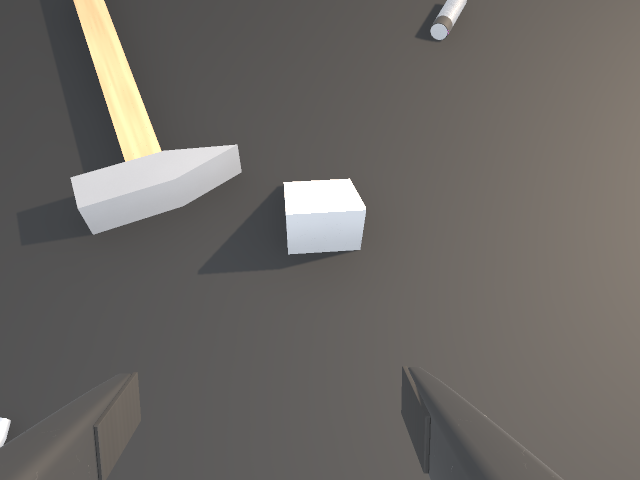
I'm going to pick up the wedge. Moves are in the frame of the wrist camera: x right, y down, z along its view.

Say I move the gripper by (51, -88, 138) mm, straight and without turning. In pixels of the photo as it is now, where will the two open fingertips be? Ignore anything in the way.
(314, 167) and (452, 166)

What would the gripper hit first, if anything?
The wedge

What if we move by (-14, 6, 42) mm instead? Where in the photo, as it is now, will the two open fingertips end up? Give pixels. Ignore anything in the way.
(142, 378) and (348, 373)

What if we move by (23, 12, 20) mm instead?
(229, 412) and (459, 407)

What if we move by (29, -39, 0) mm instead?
(237, 264) and (497, 260)
